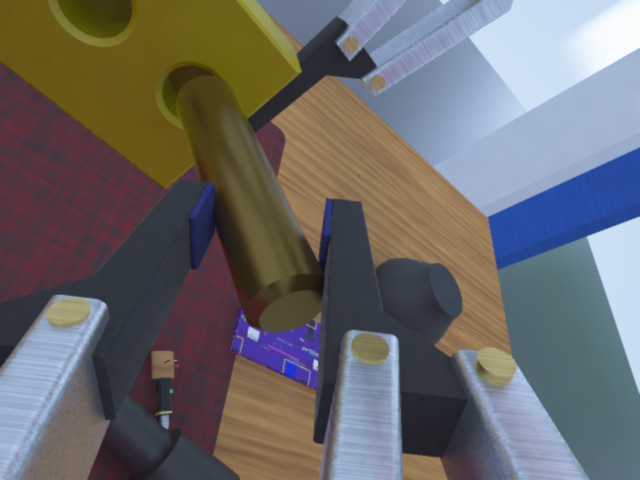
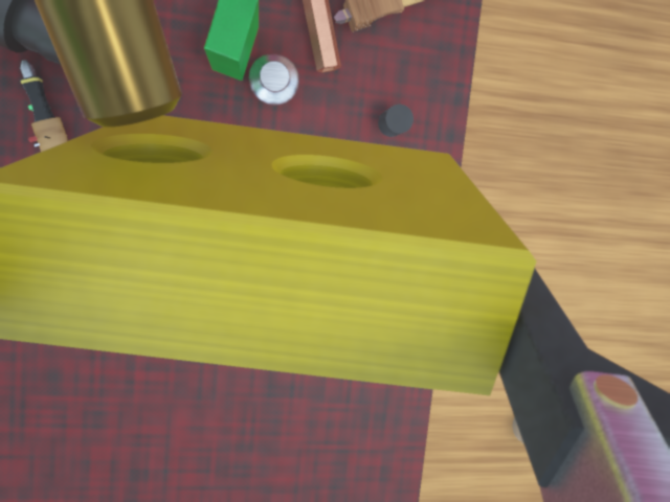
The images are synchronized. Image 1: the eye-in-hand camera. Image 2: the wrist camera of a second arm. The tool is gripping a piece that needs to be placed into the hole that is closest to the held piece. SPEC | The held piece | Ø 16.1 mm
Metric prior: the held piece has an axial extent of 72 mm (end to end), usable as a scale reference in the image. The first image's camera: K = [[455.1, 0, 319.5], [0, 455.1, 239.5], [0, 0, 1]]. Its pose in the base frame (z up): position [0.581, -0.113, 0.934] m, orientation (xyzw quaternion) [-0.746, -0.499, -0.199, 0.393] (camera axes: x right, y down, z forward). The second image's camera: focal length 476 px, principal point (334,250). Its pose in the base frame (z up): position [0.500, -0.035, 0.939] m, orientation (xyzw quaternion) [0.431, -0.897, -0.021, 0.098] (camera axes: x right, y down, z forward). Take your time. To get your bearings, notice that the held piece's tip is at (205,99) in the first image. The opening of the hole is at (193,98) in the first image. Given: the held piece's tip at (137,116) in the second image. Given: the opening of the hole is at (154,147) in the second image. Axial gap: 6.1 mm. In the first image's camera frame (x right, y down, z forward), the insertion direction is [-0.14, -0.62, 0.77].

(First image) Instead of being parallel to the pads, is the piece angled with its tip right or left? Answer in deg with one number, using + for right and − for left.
-26

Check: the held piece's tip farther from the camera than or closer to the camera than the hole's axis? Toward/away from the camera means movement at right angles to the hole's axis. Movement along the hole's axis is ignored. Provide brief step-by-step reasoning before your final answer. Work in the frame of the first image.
The first image: tip at (205,99), hole at (193,98)
The second image: tip at (137,116), hole at (154,147)
Let g be the gap along the axis, d the offset away from the first image's camera, and s the offset to the right in the first image
s ≈ 3.2 mm
In the first image it looks -0.5 mm out along the axis: 0.38 g + 0.92 d - 0.03 s = -0.5
In the second image it looks 5.0 mm out along the axis: 0.97 g + 0.24 d - 0.06 s = 5.0
Solving: g = 6.1 mm, d = -3.0 mm
Answer: closer

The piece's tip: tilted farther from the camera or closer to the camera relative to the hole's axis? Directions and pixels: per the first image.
closer

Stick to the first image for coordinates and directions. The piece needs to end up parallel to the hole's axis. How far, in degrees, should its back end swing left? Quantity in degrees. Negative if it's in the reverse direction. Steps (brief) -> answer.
Tip at (205,99)
50 mm back along its center line: (257,226)
If it were straight, that would be at (189,203)
The difference has a component of 72.3 px right
At about 5.19 px/mm, that's 72.3 / 5.19 = 13.9 mm
Its back end leans asin(13.9 / 50) = 16° that way, so its tip points left
Answer: 16

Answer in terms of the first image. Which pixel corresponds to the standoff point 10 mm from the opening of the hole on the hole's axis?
(190,112)

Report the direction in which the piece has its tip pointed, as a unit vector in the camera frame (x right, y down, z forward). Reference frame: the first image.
[-0.37, -0.71, 0.60]

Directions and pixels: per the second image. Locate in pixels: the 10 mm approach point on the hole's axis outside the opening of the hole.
(152,90)

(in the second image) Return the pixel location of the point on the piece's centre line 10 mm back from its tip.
(115,53)

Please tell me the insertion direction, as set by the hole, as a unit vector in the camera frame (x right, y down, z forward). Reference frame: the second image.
[-0.13, 0.90, 0.42]

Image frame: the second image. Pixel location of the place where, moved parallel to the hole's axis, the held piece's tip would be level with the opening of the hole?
(139,151)

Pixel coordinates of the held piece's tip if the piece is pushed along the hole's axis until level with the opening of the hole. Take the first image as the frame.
(206,91)

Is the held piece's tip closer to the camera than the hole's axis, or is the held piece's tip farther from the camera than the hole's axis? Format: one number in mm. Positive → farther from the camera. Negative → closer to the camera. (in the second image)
-3.6

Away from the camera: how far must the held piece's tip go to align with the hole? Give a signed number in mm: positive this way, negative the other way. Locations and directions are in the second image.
3.6
